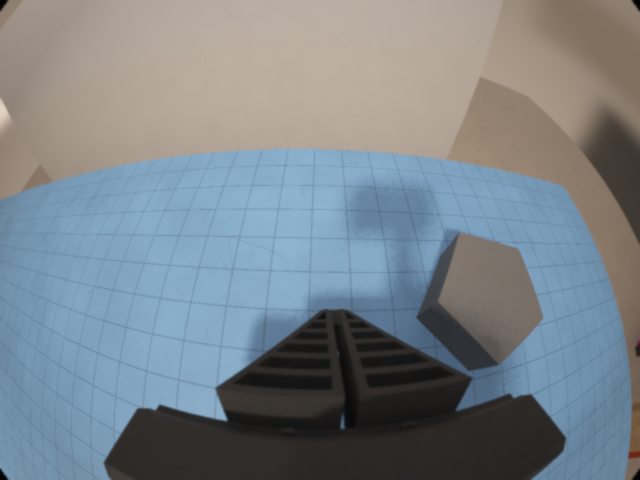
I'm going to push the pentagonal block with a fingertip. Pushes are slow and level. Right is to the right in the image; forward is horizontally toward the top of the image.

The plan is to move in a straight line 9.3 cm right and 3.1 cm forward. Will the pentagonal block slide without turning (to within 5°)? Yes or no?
No

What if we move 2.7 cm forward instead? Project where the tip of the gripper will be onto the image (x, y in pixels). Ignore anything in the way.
(332, 278)

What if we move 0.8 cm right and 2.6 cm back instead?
(350, 369)

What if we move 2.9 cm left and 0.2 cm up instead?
(279, 321)

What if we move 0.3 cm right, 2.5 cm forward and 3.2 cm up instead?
(343, 253)
